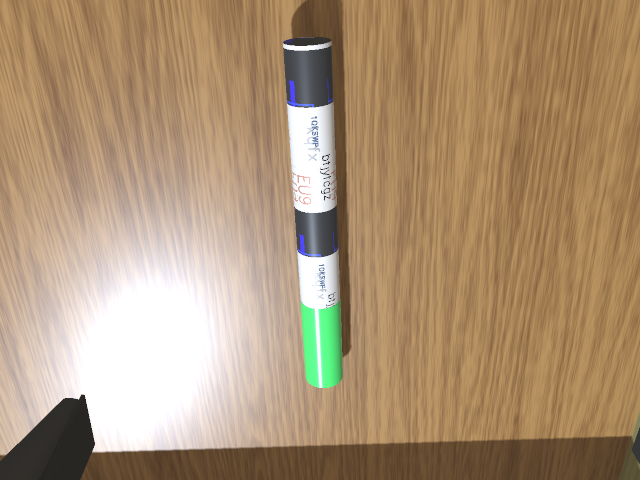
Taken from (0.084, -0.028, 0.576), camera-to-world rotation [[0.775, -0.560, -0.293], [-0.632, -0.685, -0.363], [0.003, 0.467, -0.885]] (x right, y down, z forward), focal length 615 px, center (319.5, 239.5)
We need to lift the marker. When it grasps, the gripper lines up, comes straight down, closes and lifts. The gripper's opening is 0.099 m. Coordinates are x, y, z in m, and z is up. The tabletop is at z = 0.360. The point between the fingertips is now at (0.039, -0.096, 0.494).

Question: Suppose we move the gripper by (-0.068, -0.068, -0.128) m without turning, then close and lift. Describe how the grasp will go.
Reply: It's held firmly, and lifts cleanly.
